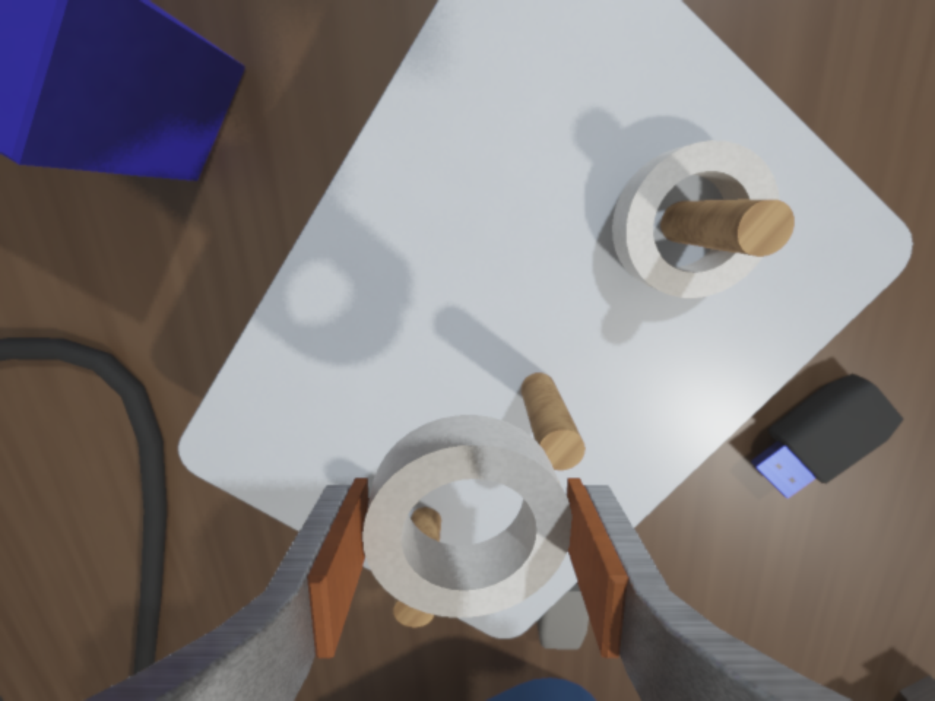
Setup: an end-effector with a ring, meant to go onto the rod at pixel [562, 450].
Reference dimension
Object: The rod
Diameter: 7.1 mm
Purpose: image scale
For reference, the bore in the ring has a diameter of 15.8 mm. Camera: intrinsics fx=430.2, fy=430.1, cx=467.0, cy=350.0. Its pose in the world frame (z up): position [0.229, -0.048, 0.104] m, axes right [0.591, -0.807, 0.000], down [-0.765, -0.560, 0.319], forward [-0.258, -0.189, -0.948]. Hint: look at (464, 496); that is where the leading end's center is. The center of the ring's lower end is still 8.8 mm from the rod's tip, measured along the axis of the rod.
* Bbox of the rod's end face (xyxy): [538, 429, 585, 470]
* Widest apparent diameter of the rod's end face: 47 px
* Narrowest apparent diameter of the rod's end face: 40 px
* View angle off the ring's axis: 37°
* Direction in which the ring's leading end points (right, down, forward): [-0.08, -0.31, 0.95]
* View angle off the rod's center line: 34°
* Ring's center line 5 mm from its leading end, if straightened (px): (464, 523)
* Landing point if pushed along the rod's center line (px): (465, 459)
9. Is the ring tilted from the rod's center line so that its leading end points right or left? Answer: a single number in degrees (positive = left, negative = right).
5
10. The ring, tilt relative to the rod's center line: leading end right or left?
Left
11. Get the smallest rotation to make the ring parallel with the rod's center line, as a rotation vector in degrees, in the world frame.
[-4, -3, 0]
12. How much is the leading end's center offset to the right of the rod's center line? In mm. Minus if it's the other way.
-15
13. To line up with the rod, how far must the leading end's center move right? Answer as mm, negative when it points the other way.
15
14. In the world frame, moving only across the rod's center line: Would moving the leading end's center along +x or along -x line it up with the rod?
+x
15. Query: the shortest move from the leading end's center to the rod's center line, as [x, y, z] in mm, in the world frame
[9.9, -10.9, 0.0]
